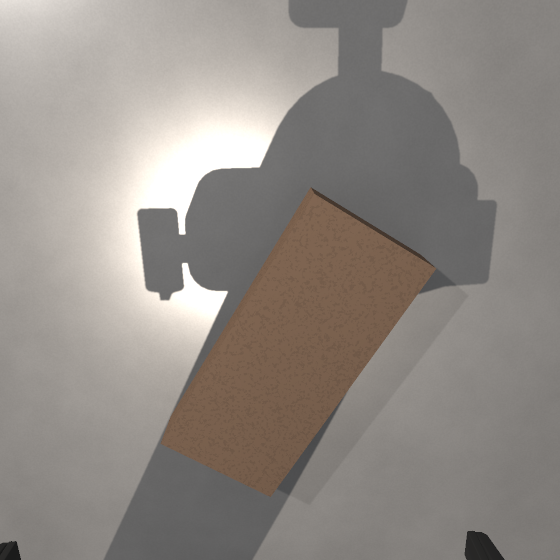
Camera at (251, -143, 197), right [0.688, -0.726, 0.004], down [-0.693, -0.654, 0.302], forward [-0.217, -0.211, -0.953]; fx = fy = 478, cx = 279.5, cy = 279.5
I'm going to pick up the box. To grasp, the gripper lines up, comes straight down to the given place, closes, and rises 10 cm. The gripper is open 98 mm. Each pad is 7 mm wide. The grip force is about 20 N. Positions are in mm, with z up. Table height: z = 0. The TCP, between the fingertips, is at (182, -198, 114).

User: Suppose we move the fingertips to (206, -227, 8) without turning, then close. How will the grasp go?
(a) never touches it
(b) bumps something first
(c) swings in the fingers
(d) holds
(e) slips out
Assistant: b

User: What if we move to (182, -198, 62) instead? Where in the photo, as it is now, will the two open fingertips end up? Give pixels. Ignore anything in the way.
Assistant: (102, 417) and (405, 410)

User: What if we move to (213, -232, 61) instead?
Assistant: (247, 415) and (546, 408)

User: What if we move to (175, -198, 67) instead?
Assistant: (86, 439) and (395, 432)

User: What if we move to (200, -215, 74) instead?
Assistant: (172, 436) and (501, 428)

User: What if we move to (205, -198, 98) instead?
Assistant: (108, 441) and (513, 432)

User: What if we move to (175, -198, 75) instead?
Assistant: (75, 457) and (400, 450)
